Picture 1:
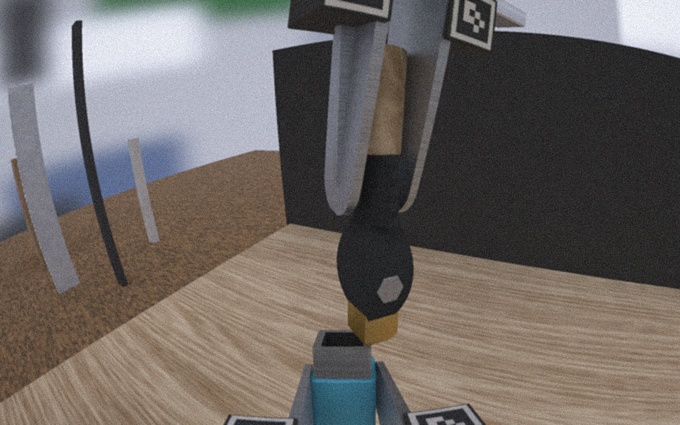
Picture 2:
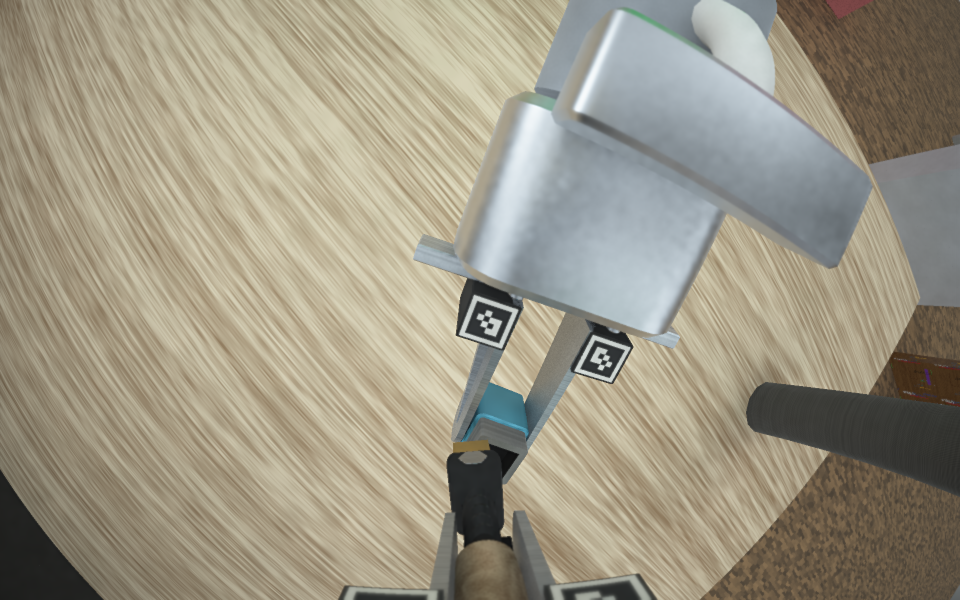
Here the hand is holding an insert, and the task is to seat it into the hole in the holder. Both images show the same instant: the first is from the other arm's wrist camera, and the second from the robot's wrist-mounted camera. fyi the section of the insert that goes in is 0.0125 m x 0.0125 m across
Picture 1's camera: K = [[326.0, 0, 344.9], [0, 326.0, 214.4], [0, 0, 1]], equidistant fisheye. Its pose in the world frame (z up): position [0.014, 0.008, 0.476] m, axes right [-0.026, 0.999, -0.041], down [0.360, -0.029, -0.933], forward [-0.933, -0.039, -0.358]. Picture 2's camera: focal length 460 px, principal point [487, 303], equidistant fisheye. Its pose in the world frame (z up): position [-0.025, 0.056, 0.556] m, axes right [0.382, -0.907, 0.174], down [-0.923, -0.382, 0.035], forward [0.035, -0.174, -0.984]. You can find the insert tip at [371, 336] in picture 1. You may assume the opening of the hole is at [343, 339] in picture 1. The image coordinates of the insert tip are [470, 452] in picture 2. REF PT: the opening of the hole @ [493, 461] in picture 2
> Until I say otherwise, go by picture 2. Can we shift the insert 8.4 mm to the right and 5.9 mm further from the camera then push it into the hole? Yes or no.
No. Tilt the insert's rear end 4 deg to the left and 12 deg further from the camera, pivoting on its leading end. Turn it 28 deg clockwise, as seen from its rear end. Then make that move, and guide it straight in.
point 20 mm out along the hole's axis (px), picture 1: [341, 284]
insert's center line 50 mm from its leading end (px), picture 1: [374, 193]
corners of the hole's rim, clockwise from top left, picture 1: [325, 332], [363, 332], [363, 346], [320, 346]
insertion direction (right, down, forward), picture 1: [0.03, 1.00, -0.01]
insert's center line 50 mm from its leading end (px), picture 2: [482, 536]
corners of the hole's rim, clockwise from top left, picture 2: [484, 442], [519, 454], [502, 479], [468, 467]
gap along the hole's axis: 1.4 mm
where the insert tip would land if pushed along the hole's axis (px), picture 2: [470, 449]
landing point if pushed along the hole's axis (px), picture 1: [371, 340]
